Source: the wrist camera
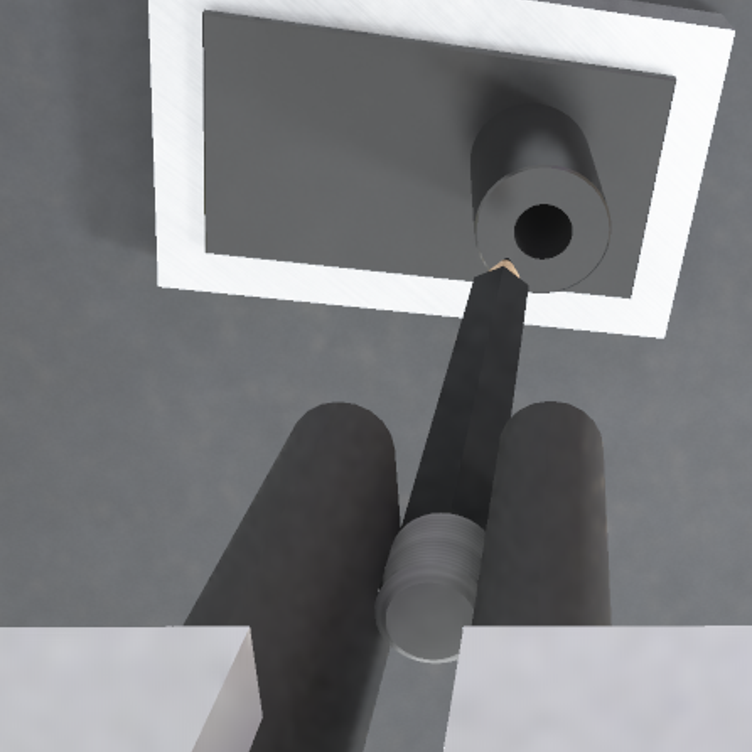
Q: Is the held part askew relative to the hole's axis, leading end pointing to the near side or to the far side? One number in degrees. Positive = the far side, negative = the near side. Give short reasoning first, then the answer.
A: Leading end at (507, 260)
50 mm back along its center line: (482, 376)
If it were straight, that would be at (527, 437)
The difference has a component of 63.1 px to the near side
At about 7.36 px/mm, that's 63.1 / 7.36 = 8.6 mm
Its rear end leans asin(8.6 / 50) = 10° that way, so its leading end points to the far side
=> 10
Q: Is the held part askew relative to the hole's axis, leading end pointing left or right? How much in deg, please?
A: 4° right
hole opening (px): (543, 232)
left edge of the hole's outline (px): (514, 236)
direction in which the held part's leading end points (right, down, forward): [0.01, -0.42, 0.91]
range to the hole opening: 19.1 cm
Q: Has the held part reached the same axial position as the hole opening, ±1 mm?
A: no
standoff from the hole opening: 9.9 mm
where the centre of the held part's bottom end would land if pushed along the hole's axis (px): (504, 234)
